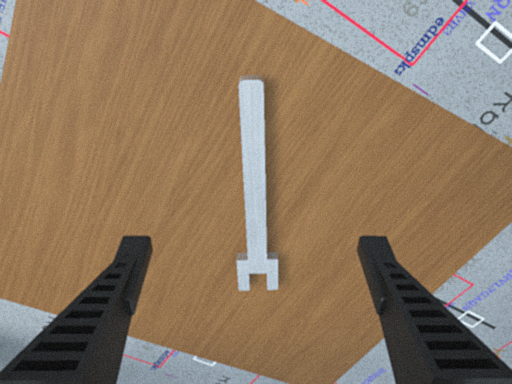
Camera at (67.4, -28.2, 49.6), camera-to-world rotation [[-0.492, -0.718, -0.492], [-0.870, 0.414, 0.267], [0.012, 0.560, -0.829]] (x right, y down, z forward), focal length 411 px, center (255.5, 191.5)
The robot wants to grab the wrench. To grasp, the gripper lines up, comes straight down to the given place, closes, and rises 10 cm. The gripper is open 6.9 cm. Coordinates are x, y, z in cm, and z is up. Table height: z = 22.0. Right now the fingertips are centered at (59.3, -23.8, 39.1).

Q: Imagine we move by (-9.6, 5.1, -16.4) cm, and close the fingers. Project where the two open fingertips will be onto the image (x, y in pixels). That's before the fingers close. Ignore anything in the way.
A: (214, 210) and (299, 210)

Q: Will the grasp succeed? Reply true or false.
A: true

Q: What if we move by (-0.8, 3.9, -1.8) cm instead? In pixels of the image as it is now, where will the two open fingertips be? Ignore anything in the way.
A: (96, 263) and (266, 263)

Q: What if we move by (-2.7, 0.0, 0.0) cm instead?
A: (197, 291) and (384, 291)

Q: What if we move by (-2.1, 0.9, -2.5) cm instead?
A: (177, 246) and (342, 246)

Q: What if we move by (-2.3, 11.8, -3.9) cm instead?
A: (10, 308) and (144, 308)
